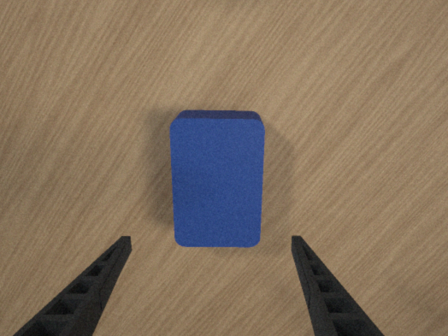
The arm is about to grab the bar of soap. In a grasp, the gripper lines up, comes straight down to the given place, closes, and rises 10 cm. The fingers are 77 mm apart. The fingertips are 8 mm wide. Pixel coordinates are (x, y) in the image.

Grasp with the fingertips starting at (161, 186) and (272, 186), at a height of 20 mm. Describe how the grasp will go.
It's held firmly, and lifts cleanly.
